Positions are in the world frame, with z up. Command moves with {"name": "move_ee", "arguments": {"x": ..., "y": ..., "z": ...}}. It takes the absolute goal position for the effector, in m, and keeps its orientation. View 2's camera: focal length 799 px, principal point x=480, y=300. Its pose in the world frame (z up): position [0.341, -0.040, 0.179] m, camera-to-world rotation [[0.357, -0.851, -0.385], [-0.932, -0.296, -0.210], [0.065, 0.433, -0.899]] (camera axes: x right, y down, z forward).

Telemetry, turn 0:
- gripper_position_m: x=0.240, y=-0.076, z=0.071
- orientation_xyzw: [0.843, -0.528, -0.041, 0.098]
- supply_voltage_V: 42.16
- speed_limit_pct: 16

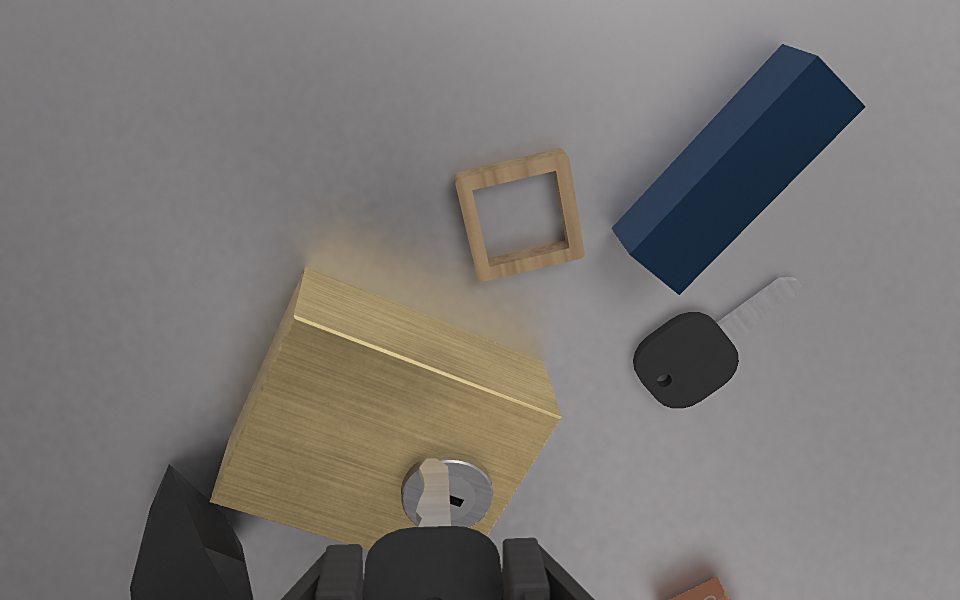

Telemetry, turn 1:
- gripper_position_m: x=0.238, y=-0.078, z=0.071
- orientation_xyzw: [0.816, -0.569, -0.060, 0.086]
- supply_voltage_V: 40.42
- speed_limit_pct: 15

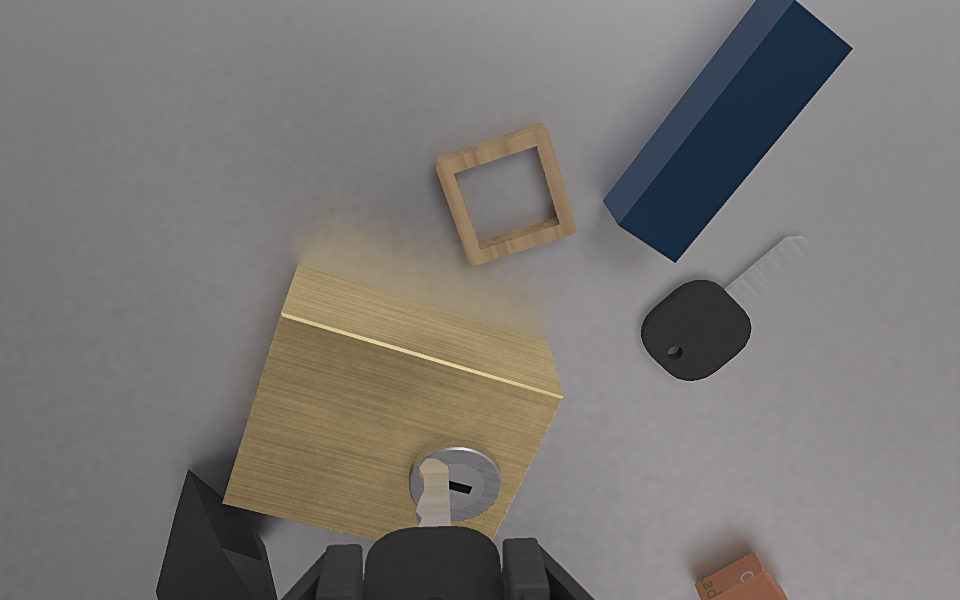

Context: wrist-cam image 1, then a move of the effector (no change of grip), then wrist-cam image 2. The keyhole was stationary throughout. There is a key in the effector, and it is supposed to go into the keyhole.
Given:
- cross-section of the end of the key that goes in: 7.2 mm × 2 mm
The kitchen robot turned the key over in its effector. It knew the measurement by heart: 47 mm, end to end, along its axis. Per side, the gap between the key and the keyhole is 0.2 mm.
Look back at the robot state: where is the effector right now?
x=0.238, y=-0.078, z=0.071
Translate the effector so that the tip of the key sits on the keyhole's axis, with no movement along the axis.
{"name": "move_ee", "arguments": {"x": 0.229, "y": -0.087, "z": 0.071}}
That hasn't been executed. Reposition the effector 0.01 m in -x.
{"name": "move_ee", "arguments": {"x": 0.228, "y": -0.078, "z": 0.071}}
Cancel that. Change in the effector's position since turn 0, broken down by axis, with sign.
x=-0.002, y=-0.002, z=0.000
